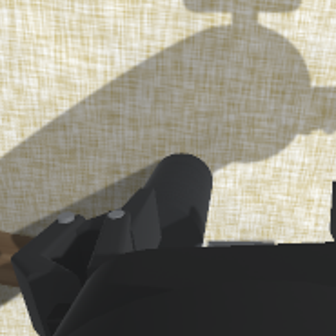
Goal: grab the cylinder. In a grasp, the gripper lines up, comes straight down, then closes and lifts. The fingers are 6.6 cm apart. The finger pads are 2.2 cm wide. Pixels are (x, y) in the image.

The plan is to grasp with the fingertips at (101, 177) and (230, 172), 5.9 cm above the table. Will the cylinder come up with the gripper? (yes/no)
no
